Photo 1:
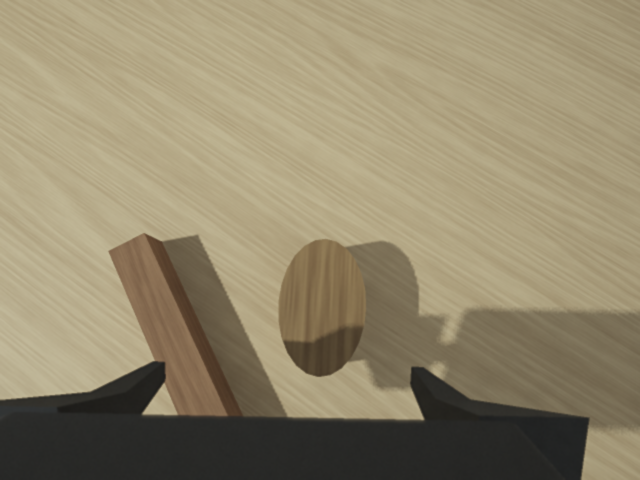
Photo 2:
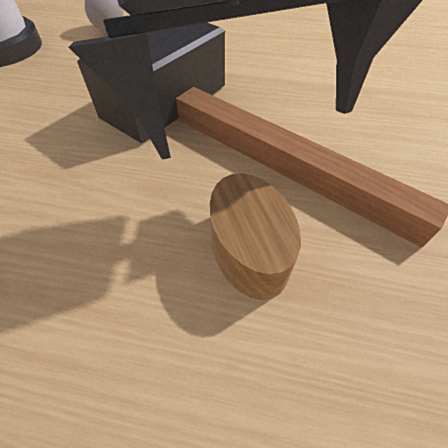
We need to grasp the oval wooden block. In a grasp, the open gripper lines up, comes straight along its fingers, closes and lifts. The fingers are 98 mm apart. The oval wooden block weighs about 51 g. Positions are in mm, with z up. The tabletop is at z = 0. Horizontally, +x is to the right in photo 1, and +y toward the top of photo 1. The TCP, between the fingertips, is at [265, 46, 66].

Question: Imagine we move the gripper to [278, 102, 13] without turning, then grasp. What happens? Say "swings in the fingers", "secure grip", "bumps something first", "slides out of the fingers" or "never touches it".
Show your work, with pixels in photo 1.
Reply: Open fingertips: [237, 256] and [399, 260]
Their height above the table: 13 mm
Way in: clear.
The fingers overlap it by 24 mm from their tips.
Width at the pads: 42 mm
Once gripped, the pads press on it about 20° from head-on.
Weight: about 51 g
Center of mass: [321, 305]
The pads can hold that.
Answer: secure grip

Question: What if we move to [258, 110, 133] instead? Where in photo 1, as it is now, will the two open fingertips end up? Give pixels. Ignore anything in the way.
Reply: [37, 136] and [441, 147]

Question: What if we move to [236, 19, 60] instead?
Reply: [90, 440] and [336, 445]
